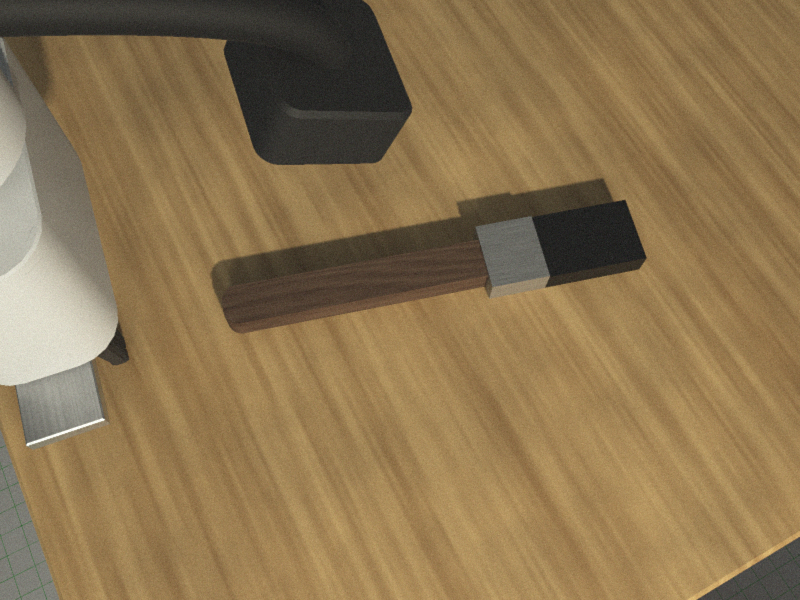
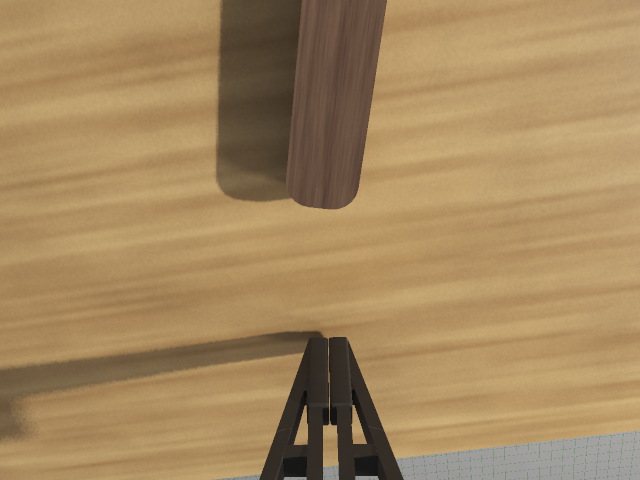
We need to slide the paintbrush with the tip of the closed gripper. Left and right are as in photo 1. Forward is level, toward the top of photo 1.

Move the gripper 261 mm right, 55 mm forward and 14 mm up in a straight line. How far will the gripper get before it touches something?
About 45 mm
